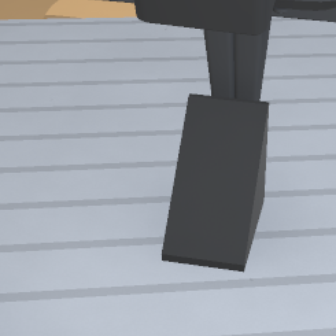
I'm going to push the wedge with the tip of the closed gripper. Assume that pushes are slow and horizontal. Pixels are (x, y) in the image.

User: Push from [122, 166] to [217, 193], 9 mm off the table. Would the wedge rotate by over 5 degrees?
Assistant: Yes.
